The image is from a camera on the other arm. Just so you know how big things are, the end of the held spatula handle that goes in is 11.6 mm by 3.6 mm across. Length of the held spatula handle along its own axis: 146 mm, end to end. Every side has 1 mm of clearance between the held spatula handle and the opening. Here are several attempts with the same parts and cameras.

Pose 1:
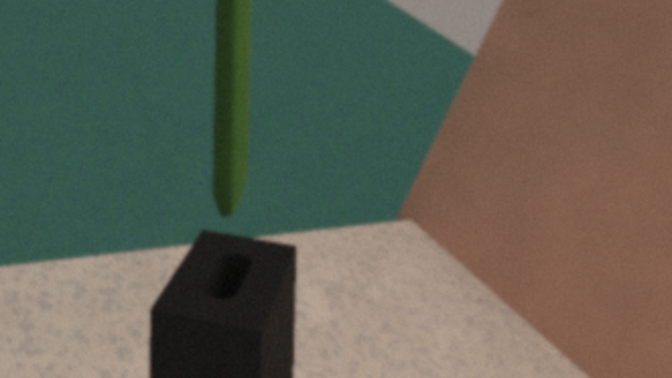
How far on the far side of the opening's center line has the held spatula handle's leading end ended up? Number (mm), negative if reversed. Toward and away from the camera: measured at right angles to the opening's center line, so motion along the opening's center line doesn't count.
0

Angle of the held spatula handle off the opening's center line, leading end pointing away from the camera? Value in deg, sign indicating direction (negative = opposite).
0
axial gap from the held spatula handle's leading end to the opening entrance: 12 mm

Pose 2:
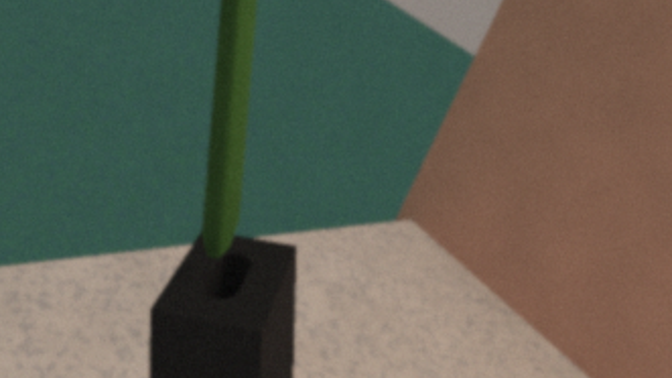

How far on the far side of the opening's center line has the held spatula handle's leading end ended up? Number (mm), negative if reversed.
0

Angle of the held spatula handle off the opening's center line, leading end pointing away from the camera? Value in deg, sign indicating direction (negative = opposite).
-6
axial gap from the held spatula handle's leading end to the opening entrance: 4 mm

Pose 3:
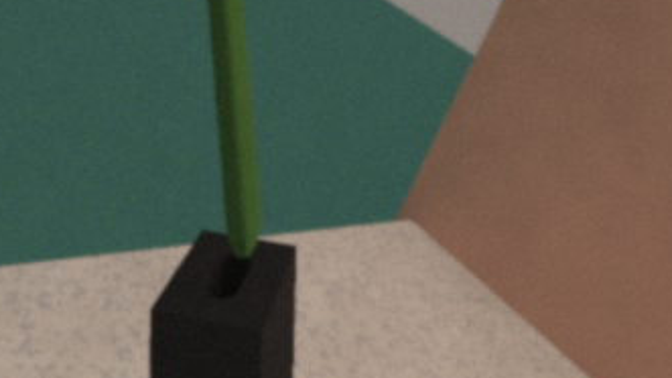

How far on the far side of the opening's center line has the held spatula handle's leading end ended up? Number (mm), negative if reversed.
-2

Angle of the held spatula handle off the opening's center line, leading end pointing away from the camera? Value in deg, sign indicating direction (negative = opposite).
-8
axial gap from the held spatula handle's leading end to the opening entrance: 6 mm

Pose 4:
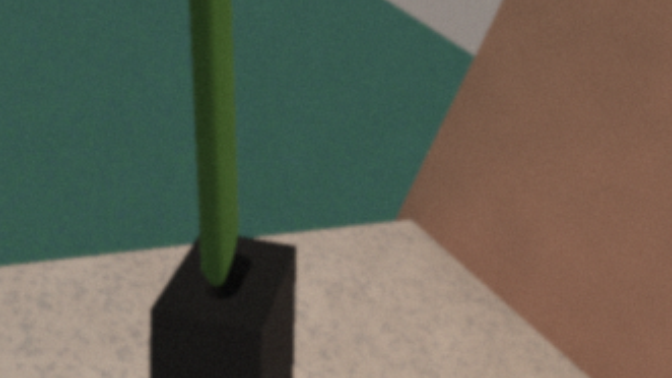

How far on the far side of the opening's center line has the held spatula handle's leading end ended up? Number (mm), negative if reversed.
-6

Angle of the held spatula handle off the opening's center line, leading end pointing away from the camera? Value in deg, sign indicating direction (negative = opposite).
+12
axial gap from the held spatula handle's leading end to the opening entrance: 4 mm

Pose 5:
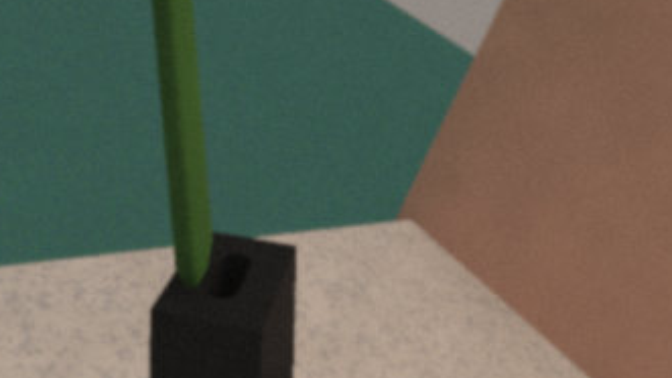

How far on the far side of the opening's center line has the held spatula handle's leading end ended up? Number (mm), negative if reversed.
-1

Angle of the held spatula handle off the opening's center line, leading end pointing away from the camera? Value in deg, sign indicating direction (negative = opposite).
+1
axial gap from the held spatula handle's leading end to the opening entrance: 0 mm

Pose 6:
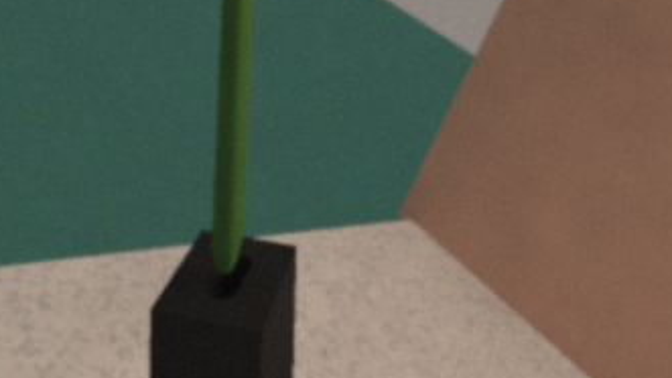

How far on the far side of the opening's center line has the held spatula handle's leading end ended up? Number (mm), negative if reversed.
-2

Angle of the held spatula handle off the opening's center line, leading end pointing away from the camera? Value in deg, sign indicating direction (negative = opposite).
-8
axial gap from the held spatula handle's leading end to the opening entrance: 3 mm

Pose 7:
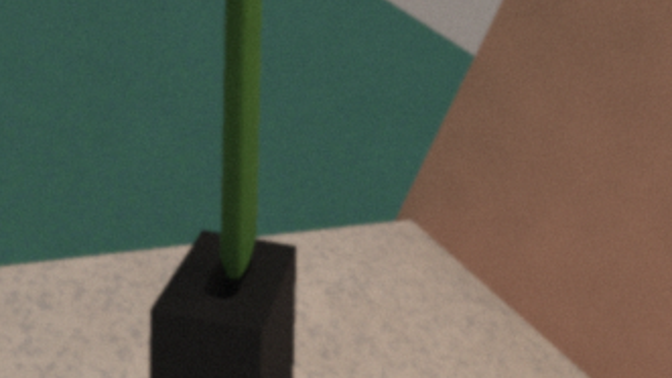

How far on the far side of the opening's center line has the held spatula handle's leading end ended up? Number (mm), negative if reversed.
+1

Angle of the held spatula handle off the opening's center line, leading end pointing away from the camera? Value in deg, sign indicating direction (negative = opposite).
0
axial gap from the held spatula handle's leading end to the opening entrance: 1 mm

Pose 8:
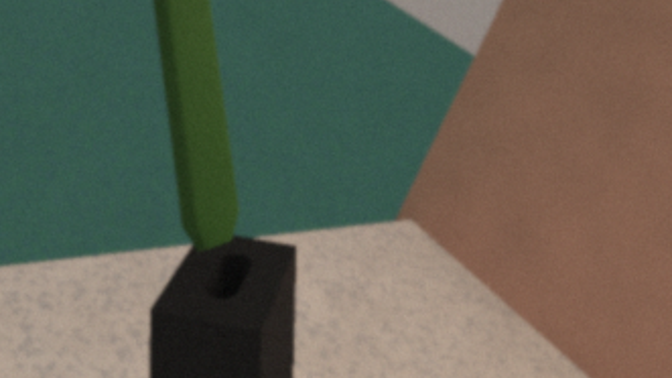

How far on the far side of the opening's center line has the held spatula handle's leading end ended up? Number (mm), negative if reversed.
-1

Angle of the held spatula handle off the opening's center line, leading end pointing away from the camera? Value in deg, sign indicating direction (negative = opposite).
-15
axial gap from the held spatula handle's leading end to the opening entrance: 6 mm
